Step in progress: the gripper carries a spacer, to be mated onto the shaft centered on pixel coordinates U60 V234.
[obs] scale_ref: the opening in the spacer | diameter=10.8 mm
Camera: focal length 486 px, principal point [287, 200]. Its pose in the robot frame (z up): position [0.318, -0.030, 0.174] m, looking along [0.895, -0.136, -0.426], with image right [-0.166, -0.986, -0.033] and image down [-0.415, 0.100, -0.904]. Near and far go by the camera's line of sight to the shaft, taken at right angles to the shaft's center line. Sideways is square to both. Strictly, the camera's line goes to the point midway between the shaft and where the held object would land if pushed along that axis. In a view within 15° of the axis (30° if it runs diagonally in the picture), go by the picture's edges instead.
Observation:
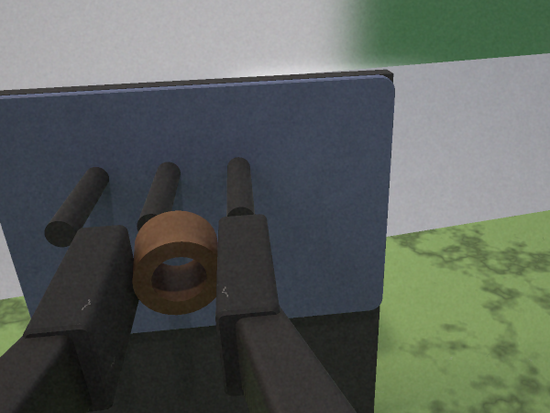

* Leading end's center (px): [176, 245]
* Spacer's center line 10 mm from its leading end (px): [179, 272]
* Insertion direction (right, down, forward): [-0.11, -0.42, 0.90]
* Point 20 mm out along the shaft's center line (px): [28, 282]
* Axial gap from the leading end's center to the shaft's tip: 11.9 mm
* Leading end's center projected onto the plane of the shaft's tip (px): [181, 220]
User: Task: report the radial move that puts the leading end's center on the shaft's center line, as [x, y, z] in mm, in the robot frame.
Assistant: [1.7, 28.6, -1.1]
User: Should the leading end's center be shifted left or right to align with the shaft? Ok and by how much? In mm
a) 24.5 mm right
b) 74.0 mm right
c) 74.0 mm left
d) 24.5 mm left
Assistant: d
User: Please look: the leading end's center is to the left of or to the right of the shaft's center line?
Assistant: Right
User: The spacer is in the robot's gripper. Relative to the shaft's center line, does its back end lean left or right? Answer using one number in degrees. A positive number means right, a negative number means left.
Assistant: 8
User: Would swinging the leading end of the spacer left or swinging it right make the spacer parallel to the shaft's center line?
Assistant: Right
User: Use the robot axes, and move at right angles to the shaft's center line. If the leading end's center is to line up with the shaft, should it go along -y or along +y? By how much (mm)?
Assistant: +y, 28.6 mm
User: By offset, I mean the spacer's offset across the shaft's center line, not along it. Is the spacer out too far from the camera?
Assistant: No
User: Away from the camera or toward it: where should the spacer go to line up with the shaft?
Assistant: Away from it
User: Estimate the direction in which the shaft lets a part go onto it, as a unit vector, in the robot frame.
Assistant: [1.00, -0.06, 0.00]
